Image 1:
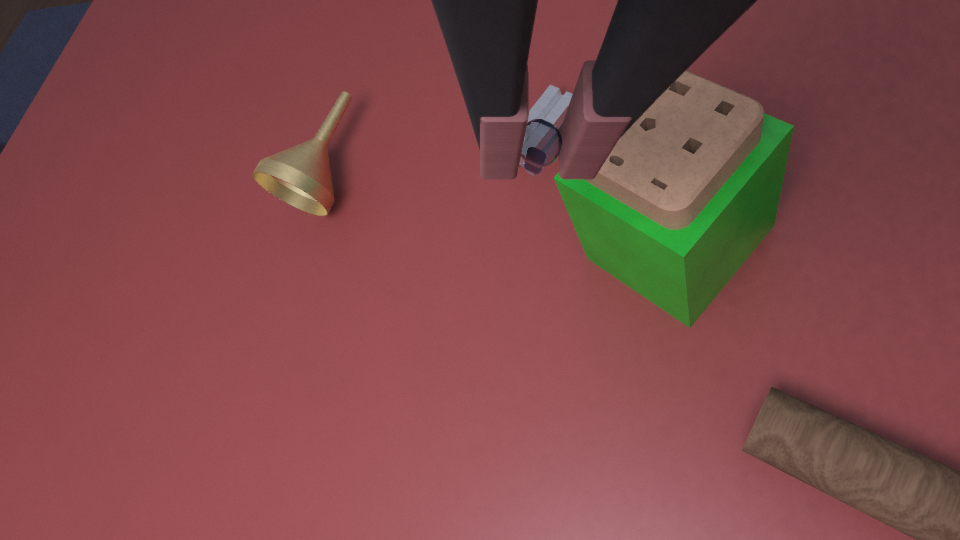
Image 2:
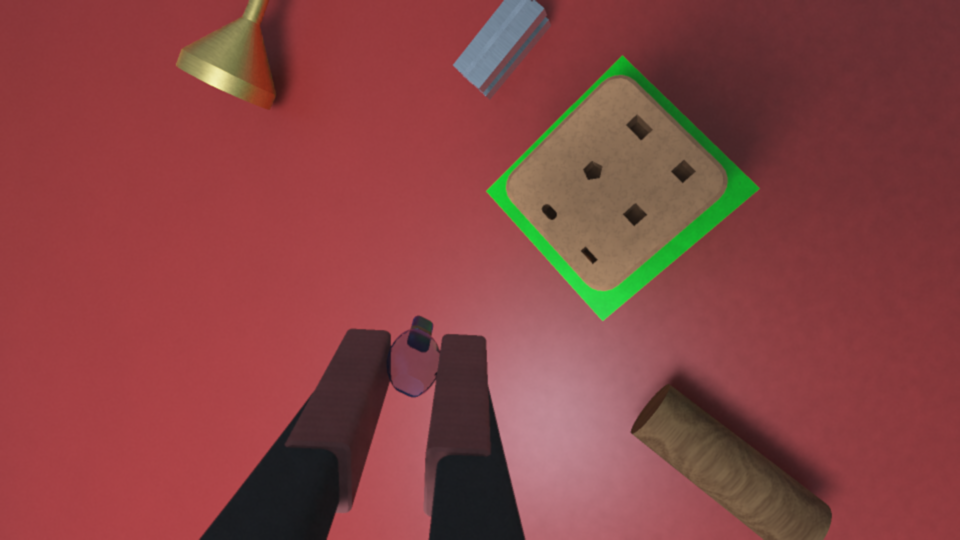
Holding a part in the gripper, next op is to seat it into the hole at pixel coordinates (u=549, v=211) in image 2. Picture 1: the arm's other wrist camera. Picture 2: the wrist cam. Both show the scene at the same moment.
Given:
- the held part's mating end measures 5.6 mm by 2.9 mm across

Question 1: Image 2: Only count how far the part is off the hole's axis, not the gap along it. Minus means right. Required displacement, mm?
-23 mm
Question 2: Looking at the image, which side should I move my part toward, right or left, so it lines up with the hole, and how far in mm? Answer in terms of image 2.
Right, 23 mm
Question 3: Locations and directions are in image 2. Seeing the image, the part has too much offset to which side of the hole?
The left
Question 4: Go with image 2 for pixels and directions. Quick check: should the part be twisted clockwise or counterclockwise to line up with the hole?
clockwise
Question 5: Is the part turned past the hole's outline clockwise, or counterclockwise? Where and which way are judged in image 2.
counterclockwise
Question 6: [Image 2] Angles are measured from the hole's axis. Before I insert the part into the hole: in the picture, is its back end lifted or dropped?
Dropped
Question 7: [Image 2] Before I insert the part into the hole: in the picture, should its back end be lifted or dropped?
Lifted
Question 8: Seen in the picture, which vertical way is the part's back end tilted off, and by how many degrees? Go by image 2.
Down, 18°
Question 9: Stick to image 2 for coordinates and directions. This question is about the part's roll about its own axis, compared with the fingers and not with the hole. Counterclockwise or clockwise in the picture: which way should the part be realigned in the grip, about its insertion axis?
counterclockwise
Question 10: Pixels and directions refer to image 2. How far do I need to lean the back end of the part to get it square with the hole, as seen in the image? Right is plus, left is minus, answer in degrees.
-17°
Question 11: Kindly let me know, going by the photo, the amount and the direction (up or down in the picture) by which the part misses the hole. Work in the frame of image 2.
Down, 33 mm
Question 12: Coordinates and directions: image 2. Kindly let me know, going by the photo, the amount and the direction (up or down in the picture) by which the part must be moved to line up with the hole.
Up, 33 mm
